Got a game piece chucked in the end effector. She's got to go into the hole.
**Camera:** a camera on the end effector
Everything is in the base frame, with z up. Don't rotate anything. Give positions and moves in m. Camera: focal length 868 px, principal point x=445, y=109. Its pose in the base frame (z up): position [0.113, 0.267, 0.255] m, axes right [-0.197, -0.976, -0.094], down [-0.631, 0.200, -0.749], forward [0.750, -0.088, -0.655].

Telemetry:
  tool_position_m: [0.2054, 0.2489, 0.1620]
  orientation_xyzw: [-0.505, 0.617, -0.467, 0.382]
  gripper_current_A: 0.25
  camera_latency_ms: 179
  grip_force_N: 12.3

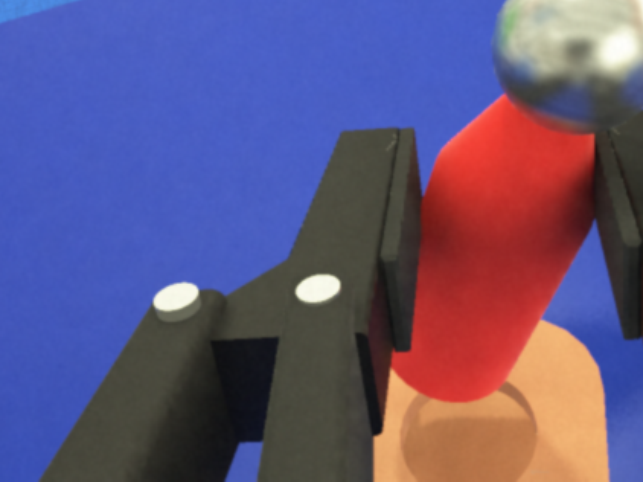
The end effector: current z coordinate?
0.1620 m
